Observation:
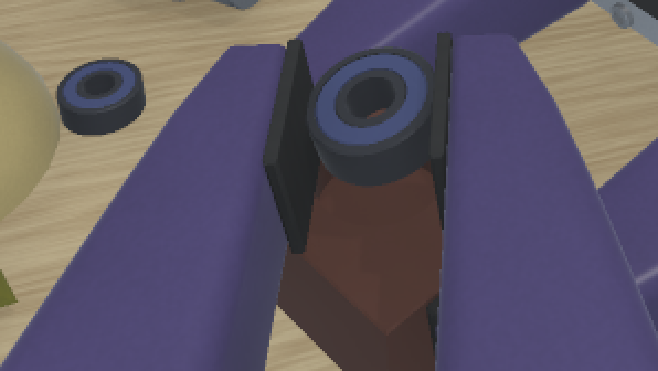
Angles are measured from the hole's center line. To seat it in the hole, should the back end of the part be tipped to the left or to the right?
right
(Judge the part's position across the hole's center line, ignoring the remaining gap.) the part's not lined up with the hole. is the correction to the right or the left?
to the left
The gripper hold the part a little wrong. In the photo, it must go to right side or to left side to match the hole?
Left side
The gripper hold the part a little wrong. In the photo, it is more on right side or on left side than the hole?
Right side
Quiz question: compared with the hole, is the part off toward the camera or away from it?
Toward it
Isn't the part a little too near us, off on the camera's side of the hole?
Yes
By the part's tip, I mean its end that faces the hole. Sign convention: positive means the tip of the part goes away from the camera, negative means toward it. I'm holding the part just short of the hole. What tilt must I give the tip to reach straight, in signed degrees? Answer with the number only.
-6
